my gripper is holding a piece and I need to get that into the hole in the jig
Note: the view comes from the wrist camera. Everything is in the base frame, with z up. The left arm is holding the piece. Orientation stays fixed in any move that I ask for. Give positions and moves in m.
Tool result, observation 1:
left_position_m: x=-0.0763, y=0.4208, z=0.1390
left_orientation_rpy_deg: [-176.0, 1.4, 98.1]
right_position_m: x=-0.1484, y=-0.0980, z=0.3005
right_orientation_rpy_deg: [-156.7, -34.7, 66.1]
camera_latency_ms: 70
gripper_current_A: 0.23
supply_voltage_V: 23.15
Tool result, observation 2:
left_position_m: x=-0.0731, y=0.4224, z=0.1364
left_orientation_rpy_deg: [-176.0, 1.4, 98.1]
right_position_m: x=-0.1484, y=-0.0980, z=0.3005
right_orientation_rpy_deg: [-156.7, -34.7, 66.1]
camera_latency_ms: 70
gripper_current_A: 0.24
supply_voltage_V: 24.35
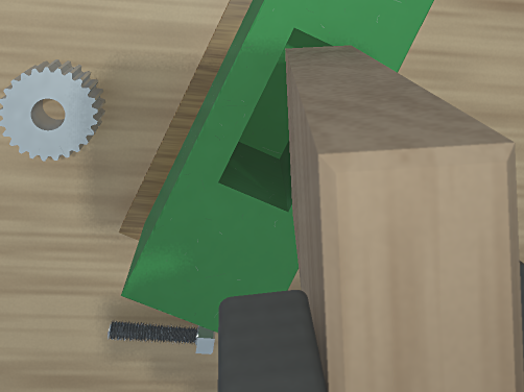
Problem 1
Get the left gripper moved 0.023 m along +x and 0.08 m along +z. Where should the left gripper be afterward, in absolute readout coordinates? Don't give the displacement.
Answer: x=-0.0501, y=0.4224, z=0.2164
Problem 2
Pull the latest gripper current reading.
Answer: 0.24 A
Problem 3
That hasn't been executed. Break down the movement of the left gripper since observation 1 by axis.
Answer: x=0.0032, y=0.0016, z=-0.0026
